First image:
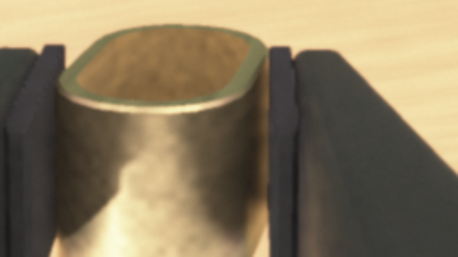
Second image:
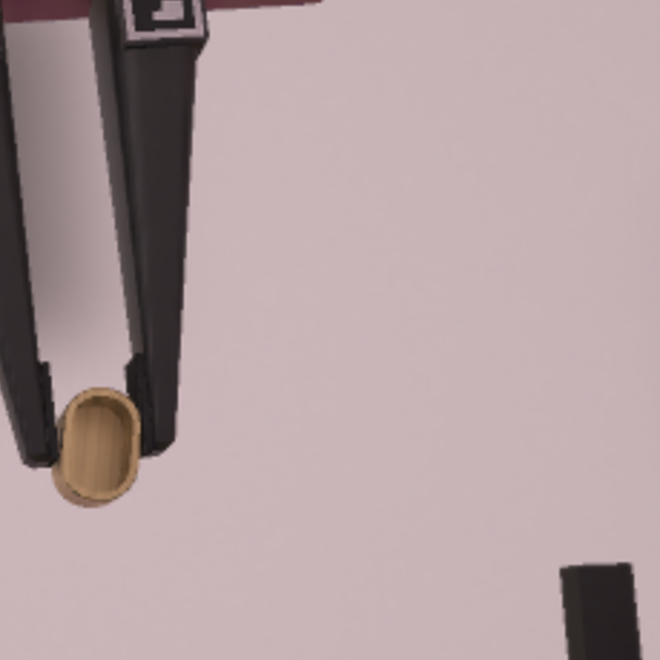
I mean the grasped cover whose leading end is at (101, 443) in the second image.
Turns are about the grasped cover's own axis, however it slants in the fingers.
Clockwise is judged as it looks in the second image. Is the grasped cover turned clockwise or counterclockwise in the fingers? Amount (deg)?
11° clockwise
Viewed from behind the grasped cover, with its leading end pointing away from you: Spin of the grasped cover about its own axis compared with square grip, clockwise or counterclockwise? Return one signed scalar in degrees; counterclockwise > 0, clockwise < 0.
+11
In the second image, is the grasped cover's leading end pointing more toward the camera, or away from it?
Toward
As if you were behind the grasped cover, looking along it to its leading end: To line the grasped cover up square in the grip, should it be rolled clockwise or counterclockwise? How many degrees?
11° clockwise
